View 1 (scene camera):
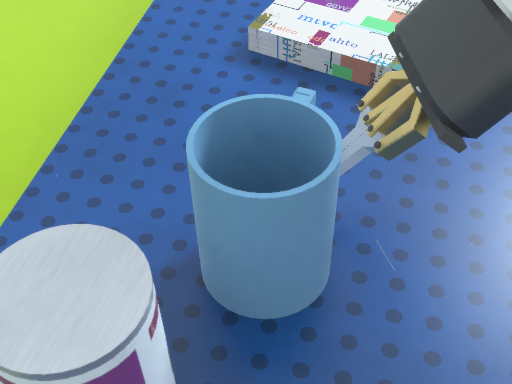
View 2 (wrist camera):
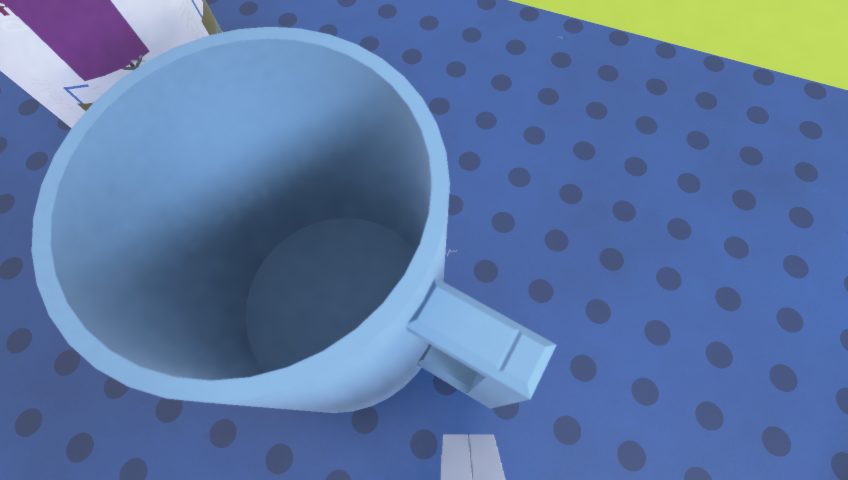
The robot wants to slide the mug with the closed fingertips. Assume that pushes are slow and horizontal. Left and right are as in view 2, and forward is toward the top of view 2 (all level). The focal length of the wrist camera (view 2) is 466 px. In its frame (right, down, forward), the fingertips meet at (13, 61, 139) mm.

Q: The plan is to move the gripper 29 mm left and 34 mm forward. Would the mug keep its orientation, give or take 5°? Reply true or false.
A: true

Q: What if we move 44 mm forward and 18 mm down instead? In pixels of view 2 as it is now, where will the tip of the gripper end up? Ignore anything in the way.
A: (459, 314)

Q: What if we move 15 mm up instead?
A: (472, 449)
